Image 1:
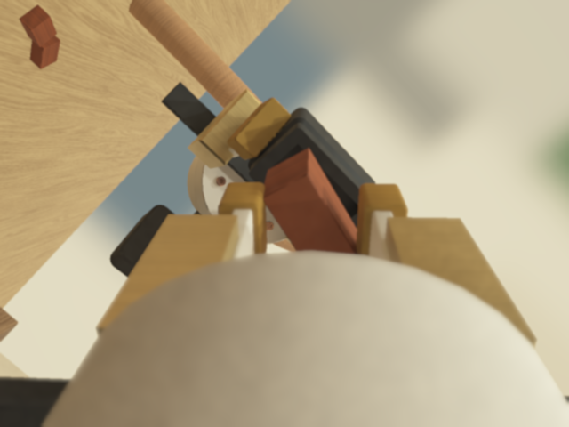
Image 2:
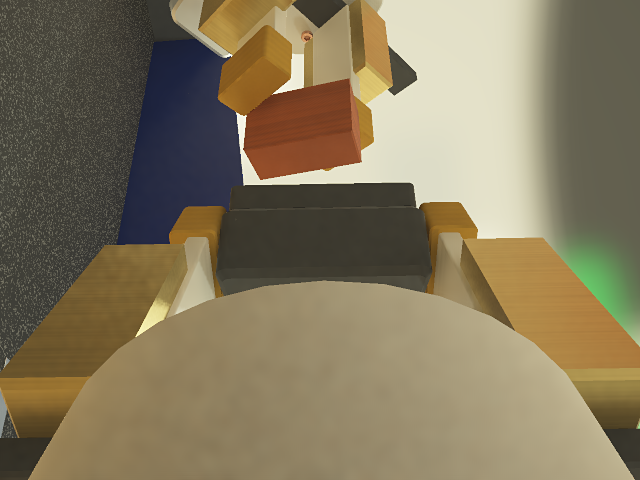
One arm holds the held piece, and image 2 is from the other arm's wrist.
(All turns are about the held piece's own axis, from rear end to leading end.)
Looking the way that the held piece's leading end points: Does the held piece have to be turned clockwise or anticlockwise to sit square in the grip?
clockwise
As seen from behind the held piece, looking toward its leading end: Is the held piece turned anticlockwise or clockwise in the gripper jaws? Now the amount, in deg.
anticlockwise, 30°
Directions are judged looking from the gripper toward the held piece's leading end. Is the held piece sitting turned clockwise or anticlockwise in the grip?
anticlockwise
